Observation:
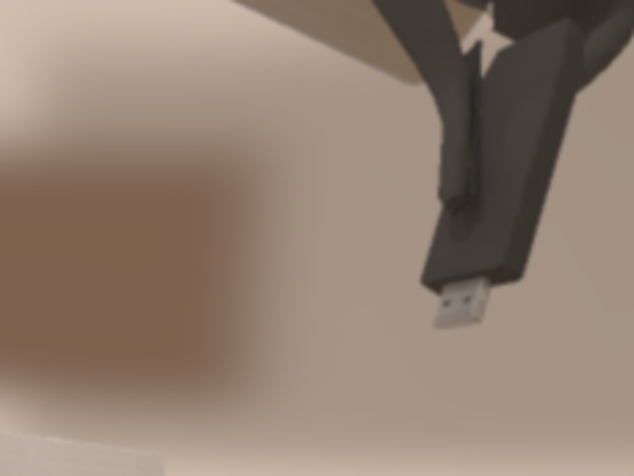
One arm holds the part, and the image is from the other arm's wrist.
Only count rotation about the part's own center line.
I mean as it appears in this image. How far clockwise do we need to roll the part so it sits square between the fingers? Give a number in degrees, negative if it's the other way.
-15.3
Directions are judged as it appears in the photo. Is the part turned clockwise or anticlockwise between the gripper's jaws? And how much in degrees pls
15.3 deg clockwise
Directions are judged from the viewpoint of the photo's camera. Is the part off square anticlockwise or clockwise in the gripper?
Clockwise
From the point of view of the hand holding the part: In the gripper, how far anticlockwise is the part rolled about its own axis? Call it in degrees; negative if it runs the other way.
15.3
